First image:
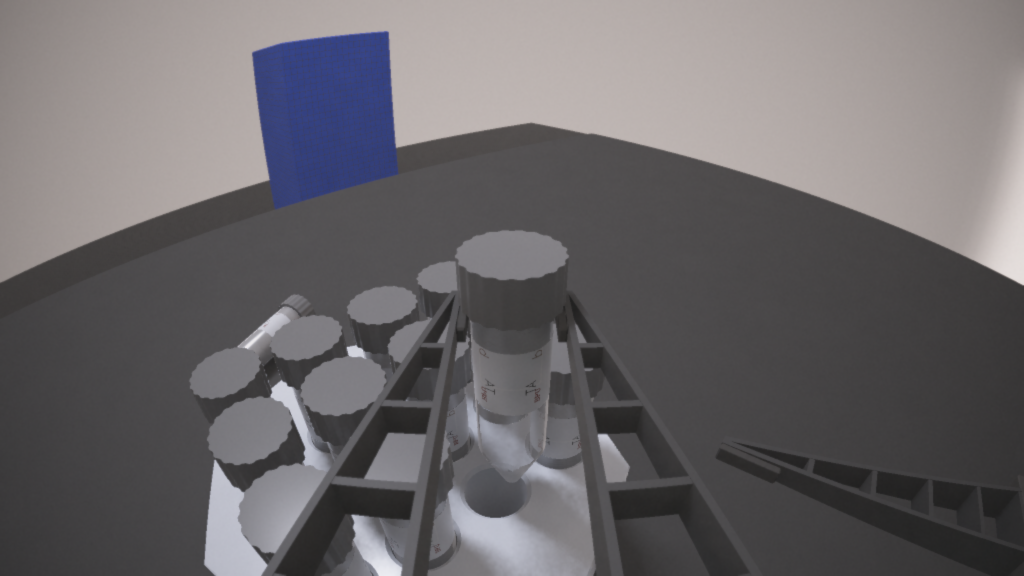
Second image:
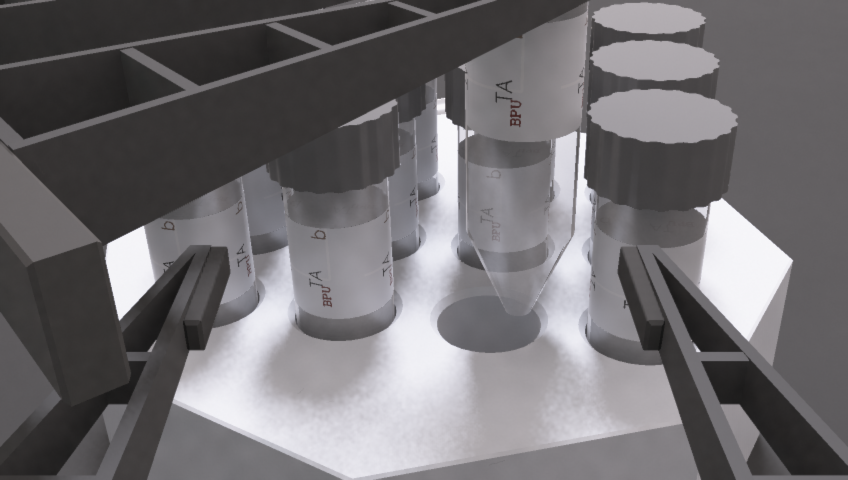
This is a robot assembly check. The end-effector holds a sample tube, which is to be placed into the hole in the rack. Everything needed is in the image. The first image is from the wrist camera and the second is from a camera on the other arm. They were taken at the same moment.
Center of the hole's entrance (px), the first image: x=495, y=489
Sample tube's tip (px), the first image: x=511, y=476
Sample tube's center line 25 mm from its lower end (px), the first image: x=511, y=435
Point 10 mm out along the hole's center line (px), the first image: x=495, y=475
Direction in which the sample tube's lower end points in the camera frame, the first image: [0.00, 0.86, 0.50]
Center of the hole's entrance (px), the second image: x=488, y=317
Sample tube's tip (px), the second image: x=517, y=308
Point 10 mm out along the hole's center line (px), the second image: x=489, y=282
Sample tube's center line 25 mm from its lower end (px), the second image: x=520, y=215
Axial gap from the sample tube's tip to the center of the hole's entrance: 4.3 mm
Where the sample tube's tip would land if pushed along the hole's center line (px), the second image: x=517, y=324
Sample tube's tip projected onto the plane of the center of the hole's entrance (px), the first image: x=511, y=482
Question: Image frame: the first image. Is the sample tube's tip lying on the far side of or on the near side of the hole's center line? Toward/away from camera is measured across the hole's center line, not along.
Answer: Far side
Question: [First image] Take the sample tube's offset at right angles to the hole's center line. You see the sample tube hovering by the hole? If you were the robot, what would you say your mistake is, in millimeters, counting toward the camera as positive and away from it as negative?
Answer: -3.2 mm
